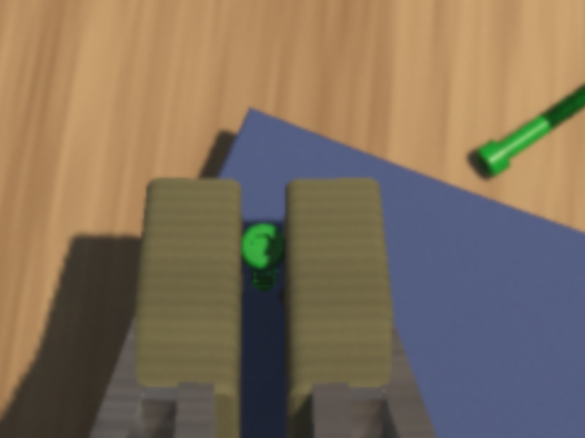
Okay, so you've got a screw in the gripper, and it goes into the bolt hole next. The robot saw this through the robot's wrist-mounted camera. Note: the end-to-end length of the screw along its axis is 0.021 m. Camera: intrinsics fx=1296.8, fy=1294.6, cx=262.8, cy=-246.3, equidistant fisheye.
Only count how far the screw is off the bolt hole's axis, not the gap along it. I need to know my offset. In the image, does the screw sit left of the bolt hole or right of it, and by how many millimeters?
Left of it, 4 mm

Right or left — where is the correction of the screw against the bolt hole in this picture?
Right

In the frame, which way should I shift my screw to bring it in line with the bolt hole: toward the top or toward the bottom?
bottom
